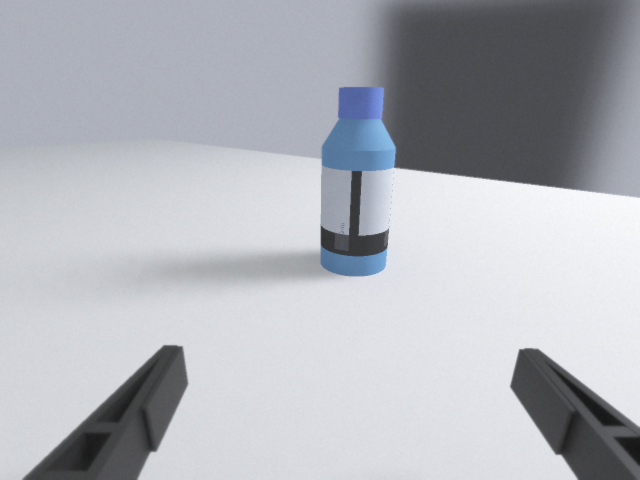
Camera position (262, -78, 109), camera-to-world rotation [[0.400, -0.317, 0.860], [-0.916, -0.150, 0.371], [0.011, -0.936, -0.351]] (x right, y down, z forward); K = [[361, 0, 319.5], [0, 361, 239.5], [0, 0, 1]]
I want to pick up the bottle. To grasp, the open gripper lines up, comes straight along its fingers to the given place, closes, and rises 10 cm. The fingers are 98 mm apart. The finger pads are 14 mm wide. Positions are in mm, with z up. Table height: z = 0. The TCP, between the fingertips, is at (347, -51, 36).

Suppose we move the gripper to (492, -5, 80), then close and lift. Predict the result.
It's held firmly, and lifts cleanly.
